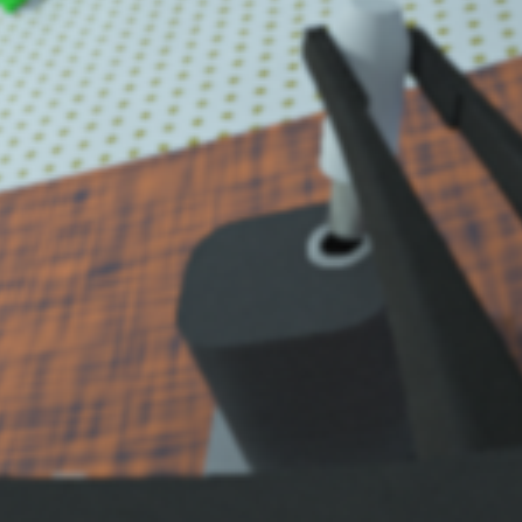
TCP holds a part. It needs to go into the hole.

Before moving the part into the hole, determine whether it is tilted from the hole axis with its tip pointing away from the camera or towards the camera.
Towards
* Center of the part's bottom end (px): [349, 231]
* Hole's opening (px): [342, 241]
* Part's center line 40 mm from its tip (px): [372, 35]
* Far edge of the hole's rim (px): [337, 227]
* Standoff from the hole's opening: 3.9 mm
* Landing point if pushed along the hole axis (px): [354, 245]
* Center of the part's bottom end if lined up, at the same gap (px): [337, 227]
